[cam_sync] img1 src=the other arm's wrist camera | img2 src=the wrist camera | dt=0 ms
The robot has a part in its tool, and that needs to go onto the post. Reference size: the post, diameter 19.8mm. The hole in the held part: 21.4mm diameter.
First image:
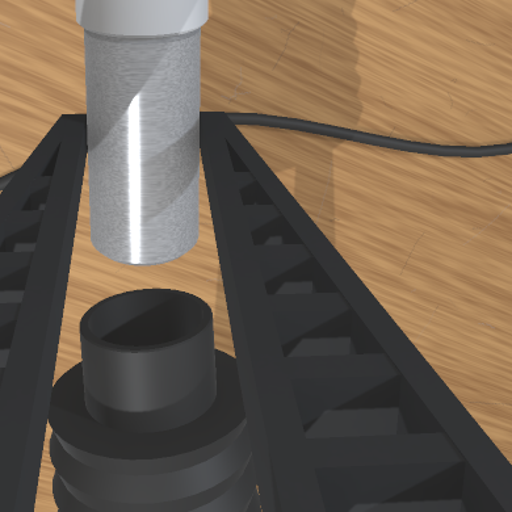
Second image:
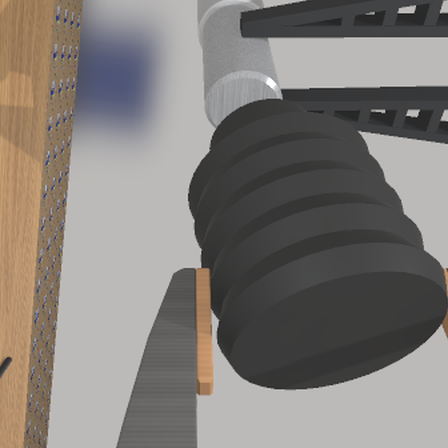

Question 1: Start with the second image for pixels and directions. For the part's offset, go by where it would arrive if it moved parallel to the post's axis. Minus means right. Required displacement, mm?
3.0 mm
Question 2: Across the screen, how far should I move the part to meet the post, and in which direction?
3.0 mm to the left
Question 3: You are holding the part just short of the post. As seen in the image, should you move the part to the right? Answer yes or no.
No
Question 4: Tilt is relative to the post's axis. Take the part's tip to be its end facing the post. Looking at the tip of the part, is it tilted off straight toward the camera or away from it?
Toward
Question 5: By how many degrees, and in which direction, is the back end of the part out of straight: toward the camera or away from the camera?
5°, away from the camera
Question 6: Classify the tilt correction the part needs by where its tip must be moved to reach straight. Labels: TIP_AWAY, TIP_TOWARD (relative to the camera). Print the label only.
TIP_AWAY
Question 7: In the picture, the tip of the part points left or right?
left
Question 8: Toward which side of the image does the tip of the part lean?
Left
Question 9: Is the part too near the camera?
No
